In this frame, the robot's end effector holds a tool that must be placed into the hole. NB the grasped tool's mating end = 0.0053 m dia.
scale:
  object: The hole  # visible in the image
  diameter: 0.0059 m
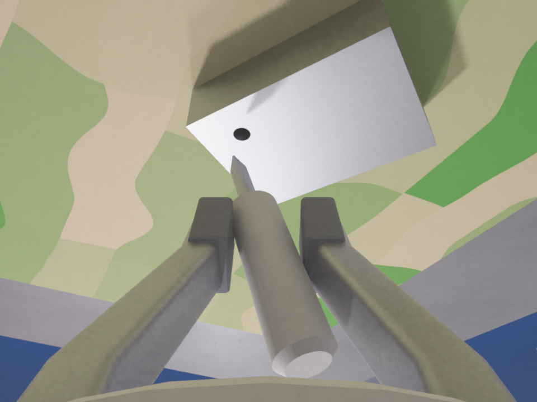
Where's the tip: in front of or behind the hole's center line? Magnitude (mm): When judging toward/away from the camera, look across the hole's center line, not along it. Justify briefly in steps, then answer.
Tip at (233, 156), hole at (241, 134)
Gap along the axis ≈ 10.5 mm
Pushed straight in, it lands at (234, 134)
Its miss has a component of 0.6 px away from the viewer
Scale that way ≈ 2.23 px/mm
Offset = 0.6 / 2.23 = 0.3 mm
Final answer: 0.3 mm behind
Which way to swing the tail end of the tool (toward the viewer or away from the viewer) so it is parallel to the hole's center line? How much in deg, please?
11° away
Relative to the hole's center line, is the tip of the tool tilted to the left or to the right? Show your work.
Tip at (233, 156)
50 mm back along its center line: (275, 272)
If it were straight, that would be at (223, 296)
The difference has a component of 48.8 px to the right
At about 4.08 px/mm, that's 48.8 / 4.08 = 12.0 mm
Its tail end leans asin(12.0 / 50) = 14° that way, so its tip points to the left
Final answer: Left
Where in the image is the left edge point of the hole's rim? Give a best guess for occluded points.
(233, 133)
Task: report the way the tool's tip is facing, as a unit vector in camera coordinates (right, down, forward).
[-0.26, -0.64, 0.73]
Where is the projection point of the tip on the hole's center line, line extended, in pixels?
(240, 156)
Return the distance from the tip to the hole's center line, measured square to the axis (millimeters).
2.3
